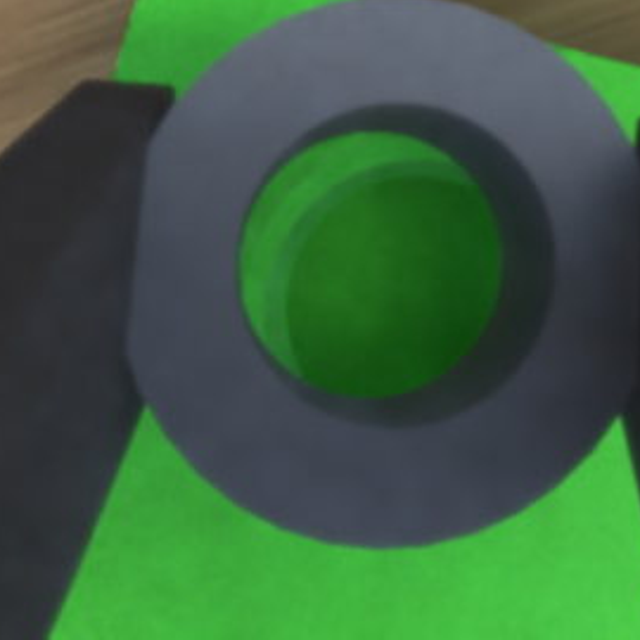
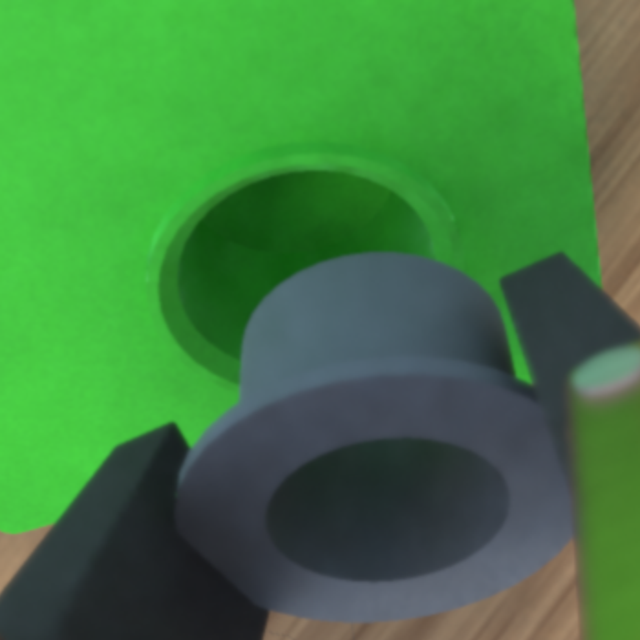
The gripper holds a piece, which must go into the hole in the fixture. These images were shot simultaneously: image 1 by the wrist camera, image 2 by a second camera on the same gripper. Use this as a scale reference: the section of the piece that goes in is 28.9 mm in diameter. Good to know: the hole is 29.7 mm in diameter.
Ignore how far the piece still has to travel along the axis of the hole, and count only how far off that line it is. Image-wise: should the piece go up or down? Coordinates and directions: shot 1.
Down
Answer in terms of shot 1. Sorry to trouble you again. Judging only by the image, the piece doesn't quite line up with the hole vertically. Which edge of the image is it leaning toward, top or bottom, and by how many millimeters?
Top, 5 mm
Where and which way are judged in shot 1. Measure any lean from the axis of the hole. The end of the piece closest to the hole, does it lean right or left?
It leans left.
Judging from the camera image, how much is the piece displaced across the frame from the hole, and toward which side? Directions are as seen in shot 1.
4 mm toward the left
